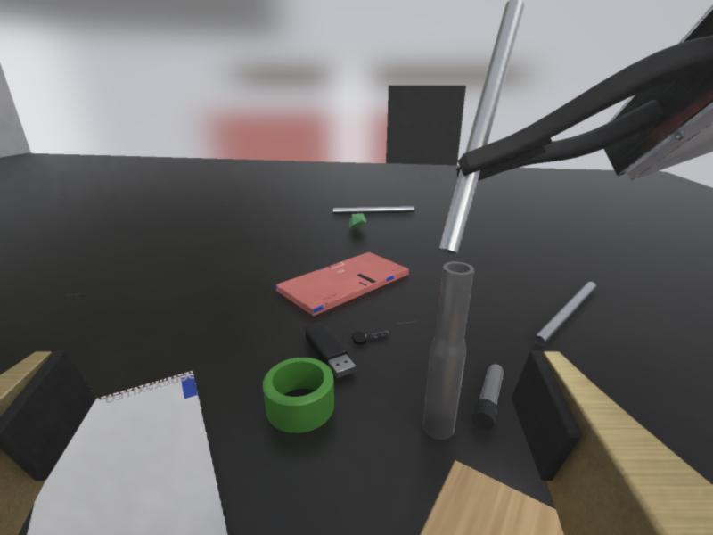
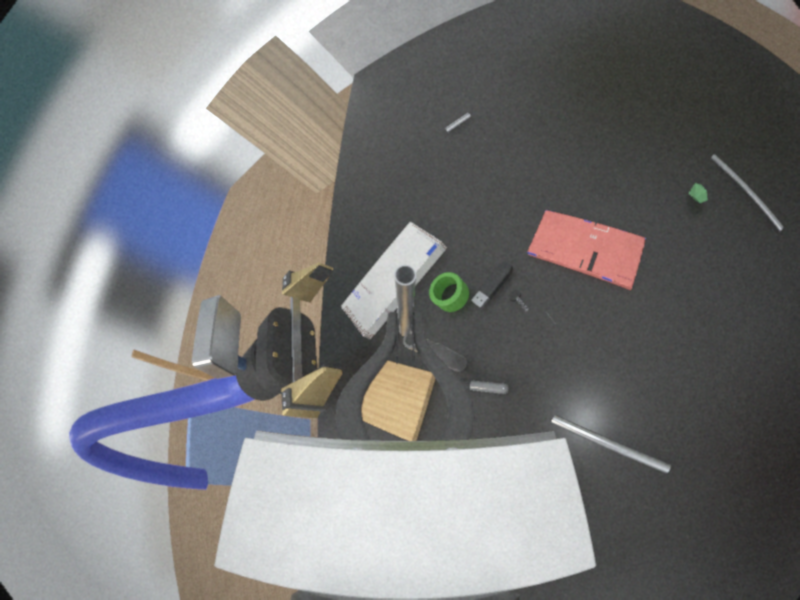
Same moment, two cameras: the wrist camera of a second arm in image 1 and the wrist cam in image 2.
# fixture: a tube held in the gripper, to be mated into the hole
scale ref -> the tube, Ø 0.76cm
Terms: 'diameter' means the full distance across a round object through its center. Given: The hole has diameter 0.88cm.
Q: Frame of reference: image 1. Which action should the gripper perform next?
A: Tilt the tube's rear end 8° left and 33° towards the camera, pivoting on its leading end. Shift the tube 5 mm right. Then push it straight in.
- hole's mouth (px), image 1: (458, 267)
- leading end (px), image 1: (448, 251)
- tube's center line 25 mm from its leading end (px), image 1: (464, 191)
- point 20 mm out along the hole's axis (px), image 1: (464, 219)
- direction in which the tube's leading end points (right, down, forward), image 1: [-0.28, 0.96, -0.09]
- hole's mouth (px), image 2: (410, 339)
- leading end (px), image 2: (405, 330)
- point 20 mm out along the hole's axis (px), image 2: (394, 331)
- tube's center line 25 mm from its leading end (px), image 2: (405, 323)
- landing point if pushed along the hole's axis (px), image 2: (410, 333)
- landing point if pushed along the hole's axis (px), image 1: (446, 266)
